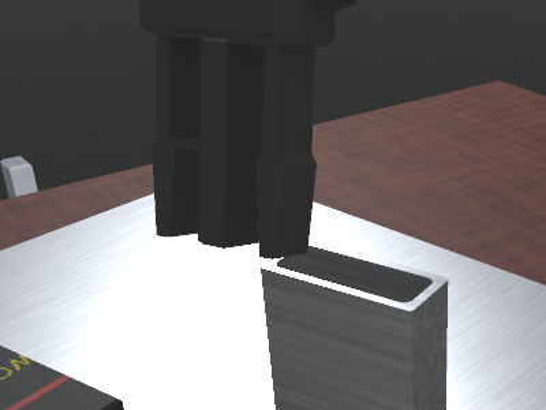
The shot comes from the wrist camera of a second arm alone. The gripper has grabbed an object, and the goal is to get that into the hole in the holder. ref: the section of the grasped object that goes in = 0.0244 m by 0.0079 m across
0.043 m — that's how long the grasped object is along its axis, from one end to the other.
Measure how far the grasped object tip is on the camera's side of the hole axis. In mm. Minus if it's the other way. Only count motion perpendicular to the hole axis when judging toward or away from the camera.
8.1
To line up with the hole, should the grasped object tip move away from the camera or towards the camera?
away
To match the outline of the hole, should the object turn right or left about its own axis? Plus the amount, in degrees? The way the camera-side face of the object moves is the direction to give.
right, 3°
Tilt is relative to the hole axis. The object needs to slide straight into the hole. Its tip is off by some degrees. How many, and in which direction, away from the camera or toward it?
16 degrees, toward the camera.
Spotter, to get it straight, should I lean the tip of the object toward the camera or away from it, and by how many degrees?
Away from the camera, 16°
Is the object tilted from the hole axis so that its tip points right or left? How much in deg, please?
left, 7°
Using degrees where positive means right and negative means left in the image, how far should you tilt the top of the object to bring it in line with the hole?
-7°
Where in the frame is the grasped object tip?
(230, 243)
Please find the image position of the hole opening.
(353, 272)
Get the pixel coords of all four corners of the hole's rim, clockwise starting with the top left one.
(272, 265), (304, 243), (436, 280), (407, 304)
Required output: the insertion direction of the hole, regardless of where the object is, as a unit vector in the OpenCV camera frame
[-0.01, 0.85, 0.52]
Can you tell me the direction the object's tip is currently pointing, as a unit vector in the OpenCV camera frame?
[-0.08, 0.96, 0.26]
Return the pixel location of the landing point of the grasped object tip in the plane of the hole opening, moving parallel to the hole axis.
(238, 306)
